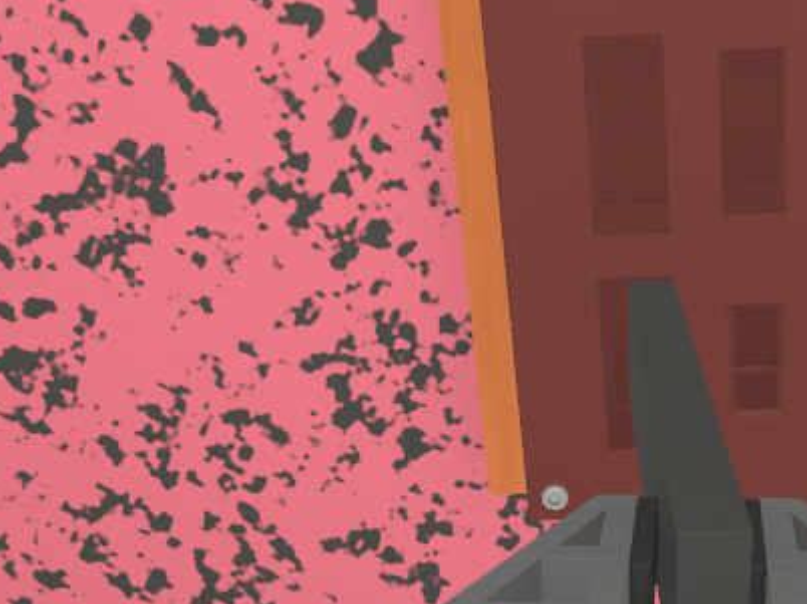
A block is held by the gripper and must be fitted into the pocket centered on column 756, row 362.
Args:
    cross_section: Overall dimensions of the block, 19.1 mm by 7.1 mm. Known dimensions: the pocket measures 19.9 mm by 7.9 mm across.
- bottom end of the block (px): (650, 339)
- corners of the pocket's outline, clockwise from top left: (733, 311), (778, 309), (778, 411), (735, 412)
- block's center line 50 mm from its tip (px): (679, 470)
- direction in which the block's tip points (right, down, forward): [-0.08, -0.34, 0.94]
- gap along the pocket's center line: 24.5 mm
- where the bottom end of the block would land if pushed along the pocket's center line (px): (656, 289)
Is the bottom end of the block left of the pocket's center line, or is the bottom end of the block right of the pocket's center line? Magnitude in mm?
left, 17.9 mm
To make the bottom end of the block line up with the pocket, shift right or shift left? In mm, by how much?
right, 17.9 mm
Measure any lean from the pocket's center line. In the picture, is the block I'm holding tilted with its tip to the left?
Yes
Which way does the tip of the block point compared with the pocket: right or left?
Left
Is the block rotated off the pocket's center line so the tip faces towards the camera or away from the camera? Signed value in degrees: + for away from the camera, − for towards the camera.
+2
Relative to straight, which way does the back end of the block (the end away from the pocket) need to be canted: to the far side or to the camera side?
Far side
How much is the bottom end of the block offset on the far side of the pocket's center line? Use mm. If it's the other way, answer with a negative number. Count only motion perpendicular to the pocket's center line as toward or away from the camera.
-14.0
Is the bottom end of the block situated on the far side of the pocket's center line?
no
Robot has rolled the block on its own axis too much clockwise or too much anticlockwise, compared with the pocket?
clockwise
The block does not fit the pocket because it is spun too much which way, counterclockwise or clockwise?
clockwise
